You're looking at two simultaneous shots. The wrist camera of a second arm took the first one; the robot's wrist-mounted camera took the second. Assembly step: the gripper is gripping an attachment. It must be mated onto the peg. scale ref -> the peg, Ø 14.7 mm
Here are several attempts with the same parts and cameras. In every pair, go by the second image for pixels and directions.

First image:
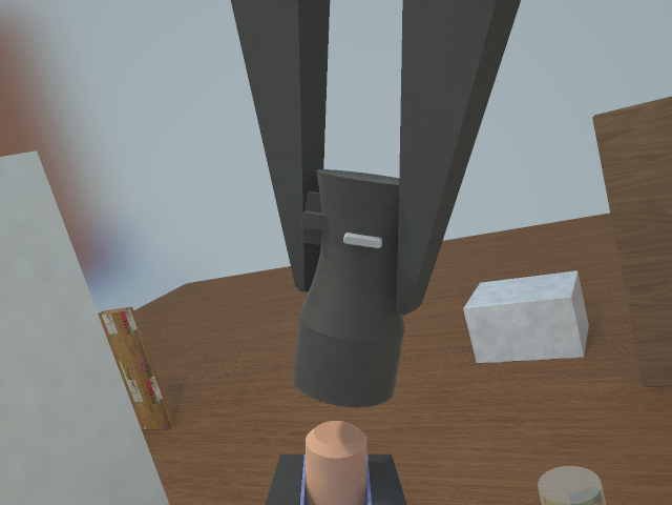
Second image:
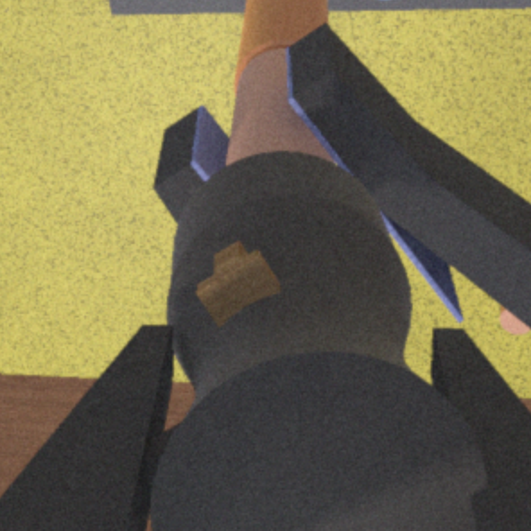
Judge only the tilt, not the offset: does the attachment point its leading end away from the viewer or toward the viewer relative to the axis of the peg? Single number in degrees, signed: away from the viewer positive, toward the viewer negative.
6
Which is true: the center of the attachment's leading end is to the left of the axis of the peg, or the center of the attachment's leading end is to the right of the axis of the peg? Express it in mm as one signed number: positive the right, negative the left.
0.4
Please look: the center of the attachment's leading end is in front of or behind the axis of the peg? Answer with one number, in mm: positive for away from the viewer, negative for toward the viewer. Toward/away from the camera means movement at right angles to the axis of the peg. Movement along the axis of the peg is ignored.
-2.1
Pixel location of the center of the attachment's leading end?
(280, 253)
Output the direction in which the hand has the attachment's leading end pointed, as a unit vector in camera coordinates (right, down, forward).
[-0.06, -0.19, 0.98]
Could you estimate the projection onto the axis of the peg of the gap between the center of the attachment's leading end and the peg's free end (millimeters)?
12.0 mm

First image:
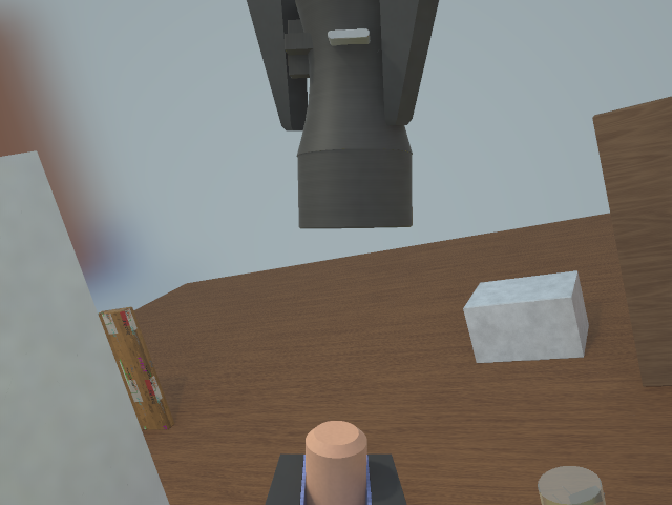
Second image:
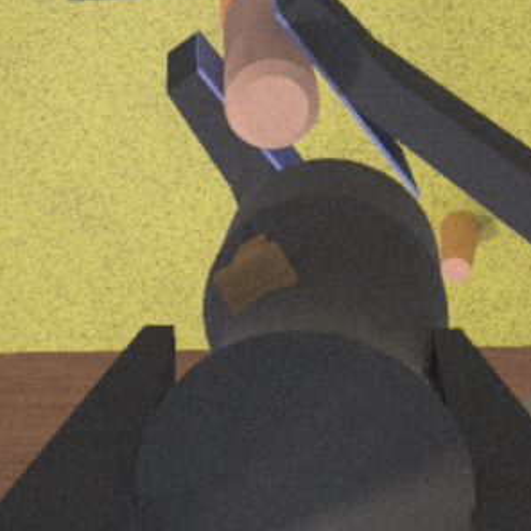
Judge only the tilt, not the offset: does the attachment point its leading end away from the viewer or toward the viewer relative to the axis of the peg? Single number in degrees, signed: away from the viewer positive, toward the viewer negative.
10
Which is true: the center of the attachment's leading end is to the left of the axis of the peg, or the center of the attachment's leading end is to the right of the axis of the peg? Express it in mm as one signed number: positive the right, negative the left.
4.2
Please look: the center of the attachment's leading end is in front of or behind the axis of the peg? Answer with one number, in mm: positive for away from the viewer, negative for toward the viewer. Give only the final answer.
-0.2
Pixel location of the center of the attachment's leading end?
(330, 262)
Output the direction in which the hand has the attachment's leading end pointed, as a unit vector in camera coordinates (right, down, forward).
[0.08, -0.14, 0.99]
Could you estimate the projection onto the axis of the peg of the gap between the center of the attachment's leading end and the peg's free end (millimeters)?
50.0 mm

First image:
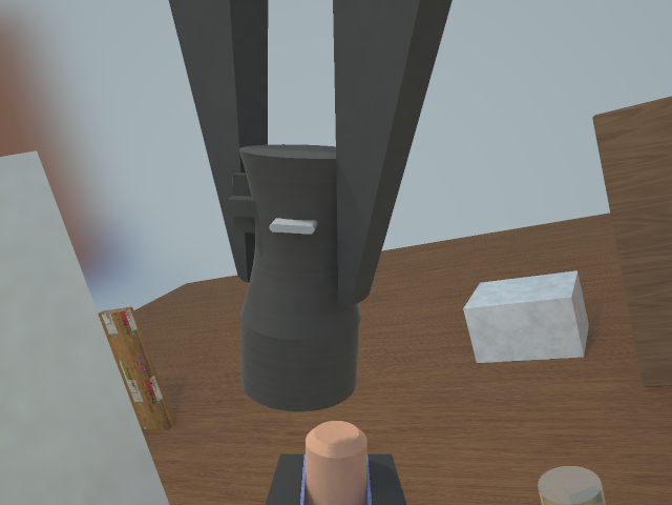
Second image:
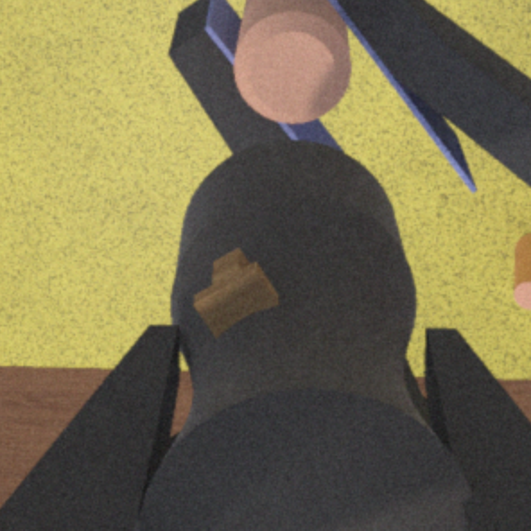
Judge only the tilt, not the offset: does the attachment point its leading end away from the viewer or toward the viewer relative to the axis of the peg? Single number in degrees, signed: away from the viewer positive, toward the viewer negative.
0
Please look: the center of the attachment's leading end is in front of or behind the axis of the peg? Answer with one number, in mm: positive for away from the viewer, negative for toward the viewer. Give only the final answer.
13.4
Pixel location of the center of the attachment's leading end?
(289, 239)
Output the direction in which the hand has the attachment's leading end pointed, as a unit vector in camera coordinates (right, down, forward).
[-0.02, -0.26, 0.96]
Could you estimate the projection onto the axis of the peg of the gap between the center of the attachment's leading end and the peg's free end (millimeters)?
18.6 mm

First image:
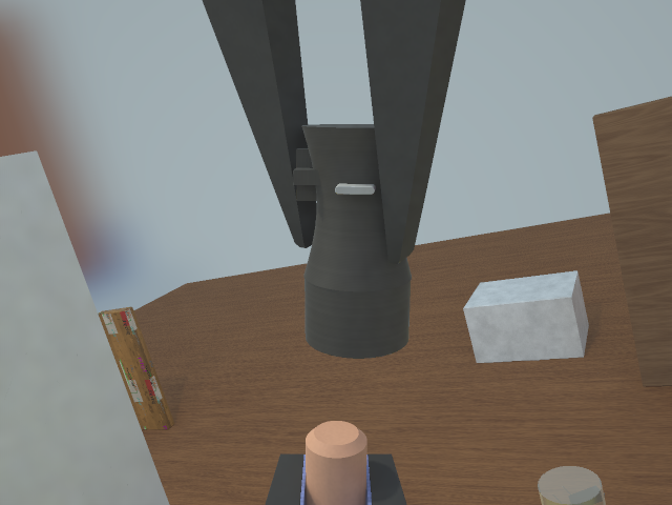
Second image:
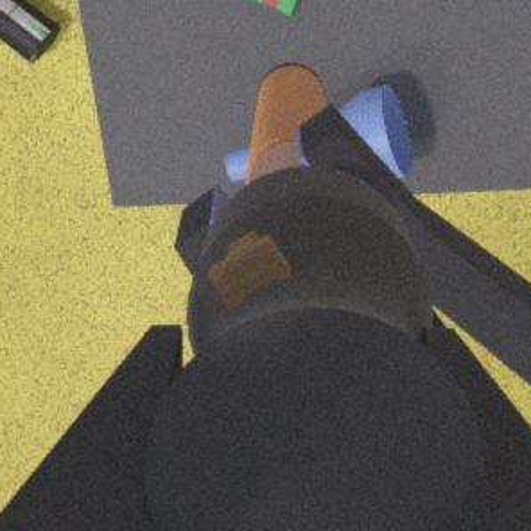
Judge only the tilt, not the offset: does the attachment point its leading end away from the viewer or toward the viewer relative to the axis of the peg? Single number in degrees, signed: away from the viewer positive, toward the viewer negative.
0
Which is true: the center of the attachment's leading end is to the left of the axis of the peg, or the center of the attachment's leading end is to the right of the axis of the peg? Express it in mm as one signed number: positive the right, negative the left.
1.8
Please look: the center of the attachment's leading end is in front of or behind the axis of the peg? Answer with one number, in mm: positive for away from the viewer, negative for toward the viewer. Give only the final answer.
-5.8
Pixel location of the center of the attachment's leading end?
(307, 271)
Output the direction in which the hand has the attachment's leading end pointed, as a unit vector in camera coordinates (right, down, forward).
[0.01, -0.09, 1.00]
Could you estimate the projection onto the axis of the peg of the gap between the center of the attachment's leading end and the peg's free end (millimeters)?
22.6 mm
